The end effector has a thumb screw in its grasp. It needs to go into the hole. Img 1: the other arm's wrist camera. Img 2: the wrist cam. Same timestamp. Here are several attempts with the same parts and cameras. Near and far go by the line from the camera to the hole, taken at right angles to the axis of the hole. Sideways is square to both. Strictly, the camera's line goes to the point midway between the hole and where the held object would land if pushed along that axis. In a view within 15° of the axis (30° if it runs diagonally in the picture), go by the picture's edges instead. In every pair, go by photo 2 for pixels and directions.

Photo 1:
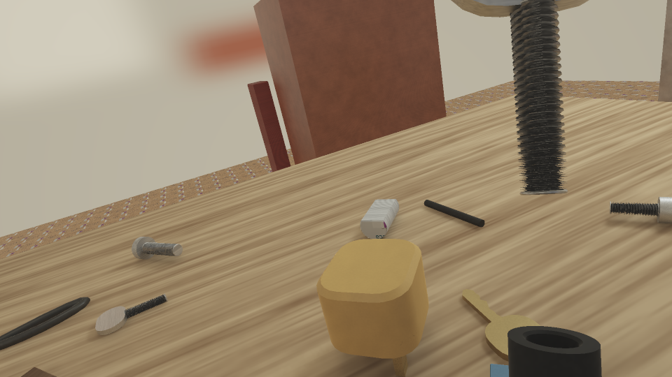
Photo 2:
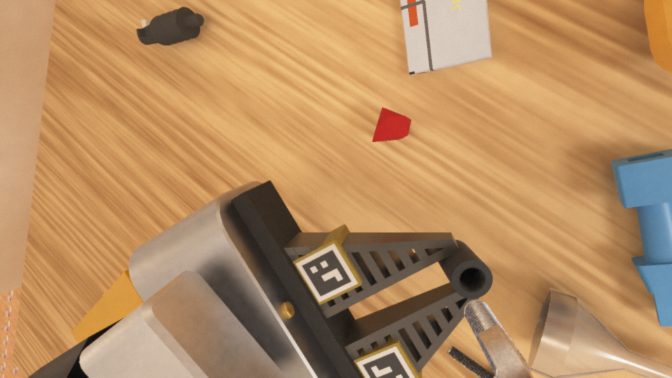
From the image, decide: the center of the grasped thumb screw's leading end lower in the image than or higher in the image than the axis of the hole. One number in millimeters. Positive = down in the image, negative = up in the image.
0
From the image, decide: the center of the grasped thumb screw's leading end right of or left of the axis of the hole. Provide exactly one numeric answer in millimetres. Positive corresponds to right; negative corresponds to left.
-4
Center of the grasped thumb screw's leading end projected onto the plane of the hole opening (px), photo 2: [456, 280]

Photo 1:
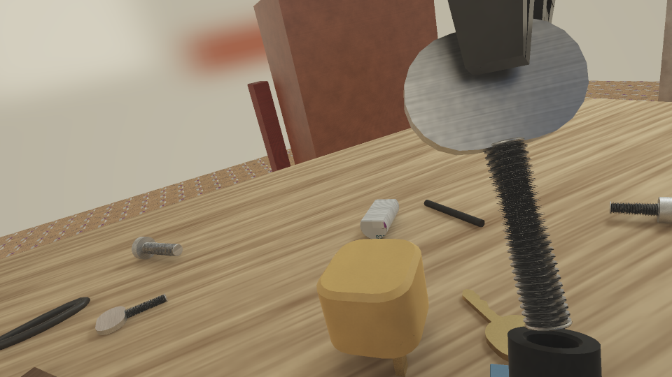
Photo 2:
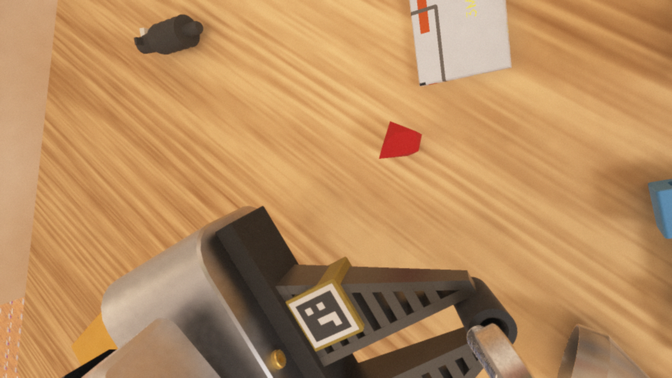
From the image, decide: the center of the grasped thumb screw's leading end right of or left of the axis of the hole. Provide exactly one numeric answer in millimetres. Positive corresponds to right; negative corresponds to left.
-4
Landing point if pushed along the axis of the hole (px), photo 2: [475, 332]
